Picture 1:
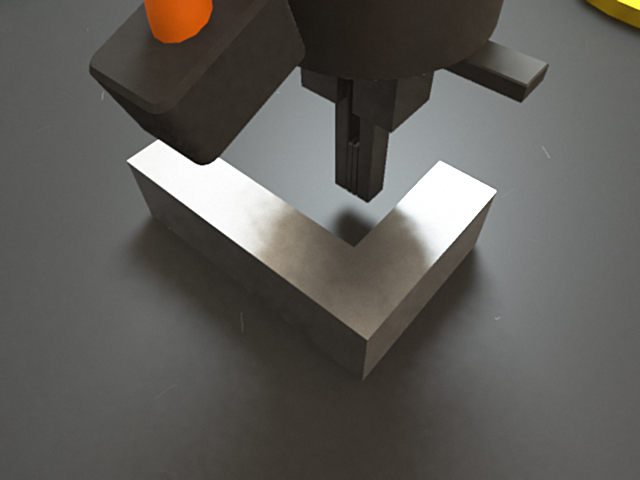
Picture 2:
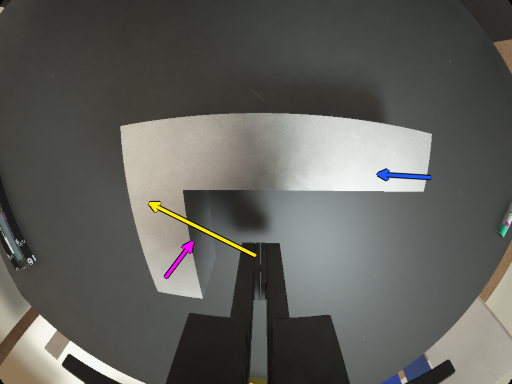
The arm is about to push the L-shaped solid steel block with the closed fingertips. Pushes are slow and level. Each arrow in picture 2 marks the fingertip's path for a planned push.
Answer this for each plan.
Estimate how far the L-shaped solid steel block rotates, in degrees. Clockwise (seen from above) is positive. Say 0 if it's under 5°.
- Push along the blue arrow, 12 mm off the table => 0
